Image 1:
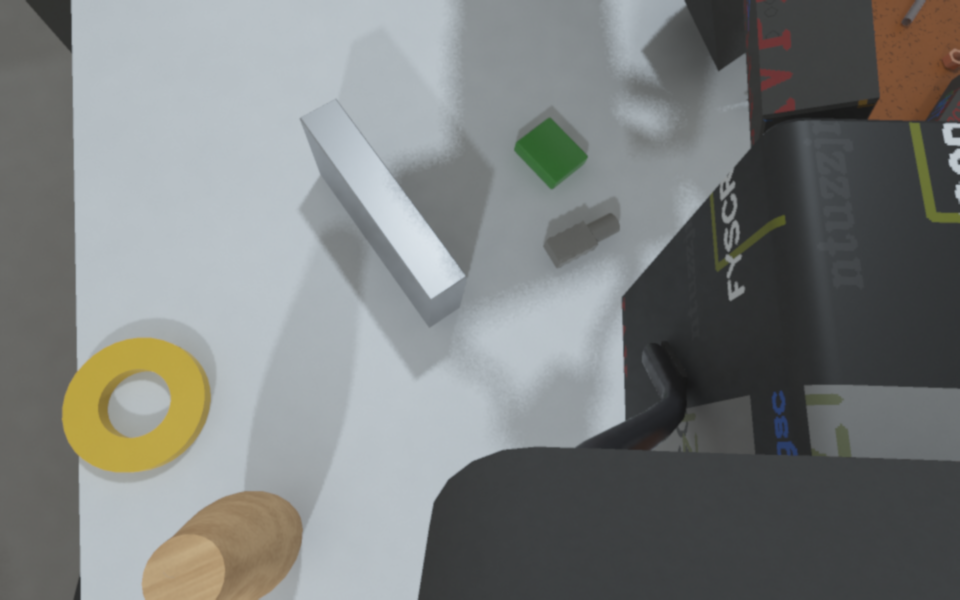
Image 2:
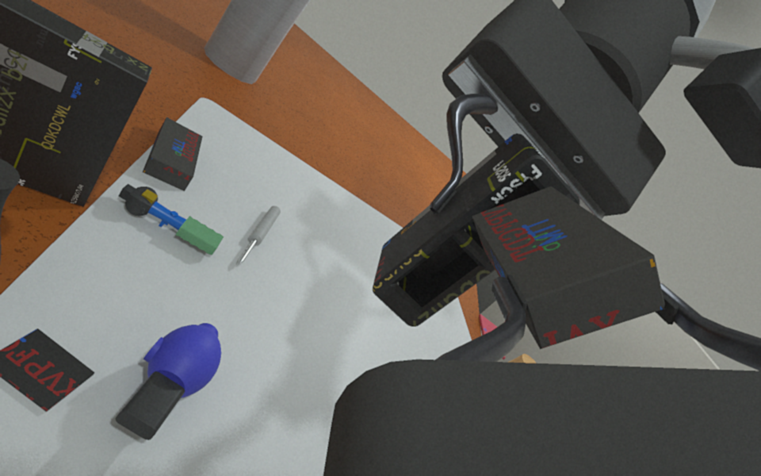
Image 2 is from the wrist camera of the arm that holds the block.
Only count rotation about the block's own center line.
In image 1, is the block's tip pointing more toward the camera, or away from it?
Toward
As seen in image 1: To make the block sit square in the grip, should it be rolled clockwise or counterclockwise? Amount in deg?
Counterclockwise, 24°
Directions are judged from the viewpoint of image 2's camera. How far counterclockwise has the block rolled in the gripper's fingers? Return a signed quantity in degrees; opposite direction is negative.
24
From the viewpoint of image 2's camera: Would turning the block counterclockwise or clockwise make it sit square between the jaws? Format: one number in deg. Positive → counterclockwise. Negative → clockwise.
-24
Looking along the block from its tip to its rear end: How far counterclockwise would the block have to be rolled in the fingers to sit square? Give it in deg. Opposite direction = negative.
24
